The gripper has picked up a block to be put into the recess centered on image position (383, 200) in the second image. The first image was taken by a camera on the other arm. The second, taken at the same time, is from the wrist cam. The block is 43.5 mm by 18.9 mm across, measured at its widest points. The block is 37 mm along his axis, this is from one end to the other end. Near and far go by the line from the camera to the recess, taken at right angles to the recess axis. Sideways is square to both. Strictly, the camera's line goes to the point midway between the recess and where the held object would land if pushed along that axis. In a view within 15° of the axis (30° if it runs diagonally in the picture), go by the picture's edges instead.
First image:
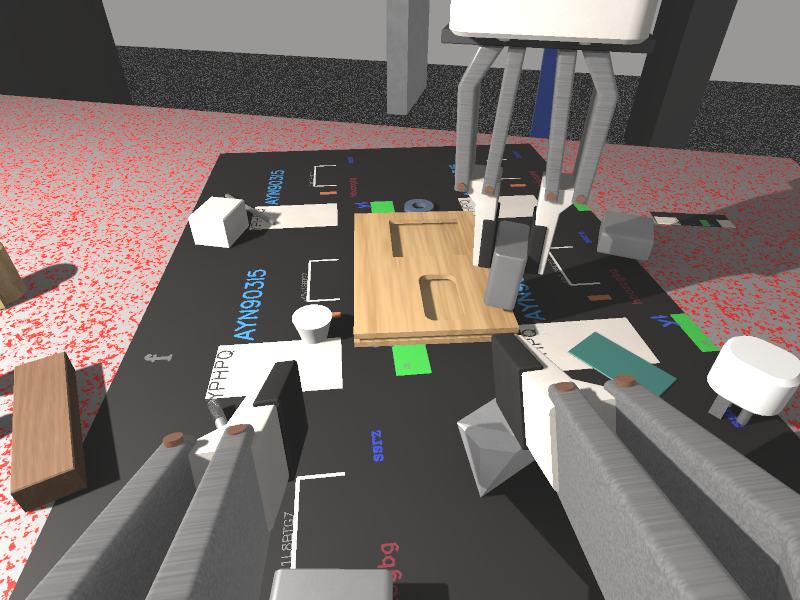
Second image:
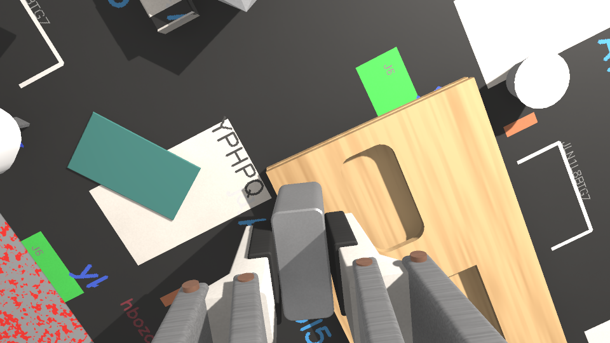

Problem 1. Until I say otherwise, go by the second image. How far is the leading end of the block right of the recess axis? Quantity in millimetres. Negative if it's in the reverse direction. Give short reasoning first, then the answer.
Leading end at (304, 229), recess at (383, 200)
Gap along the axis ≈ 8.7 mm
Pushed straight in, it lands at (304, 222)
Its miss has a component of 82.1 px left
Scale that way ≈ 2.15 px/mm
Offset = 82.1 / 2.15 = 38.2 mm
=> -38.2
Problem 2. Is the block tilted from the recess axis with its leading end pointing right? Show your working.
Leading end at (304, 229)
30 mm back along its center line: (303, 258)
If it were straight, that would be at (308, 257)
The difference has a component of 5.0 px left
At about 2.62 px/mm, that's 5.0 / 2.62 = 1.9 mm
Its tail end leans asin(1.9 / 30) = 4° that way, so its leading end points right
=> Yes
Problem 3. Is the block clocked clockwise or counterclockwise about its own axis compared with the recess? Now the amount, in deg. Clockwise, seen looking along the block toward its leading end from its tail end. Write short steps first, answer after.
Across its leading end, its midline runs from (285, 231) to (324, 227)
Matched to the recess, that would run from (287, 237) to (323, 221)
So it's rolled about 18° clockwise
=> 18 degrees clockwise
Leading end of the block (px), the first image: (501, 288)
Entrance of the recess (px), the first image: (441, 295)
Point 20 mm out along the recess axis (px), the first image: (442, 270)
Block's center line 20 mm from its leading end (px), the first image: (507, 262)
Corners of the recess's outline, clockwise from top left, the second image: (336, 163), (389, 139), (428, 234), (378, 257)
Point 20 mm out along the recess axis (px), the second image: (394, 213)
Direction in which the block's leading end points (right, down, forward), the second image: [0.02, -0.23, 0.97]
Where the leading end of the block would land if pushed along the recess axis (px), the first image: (499, 299)
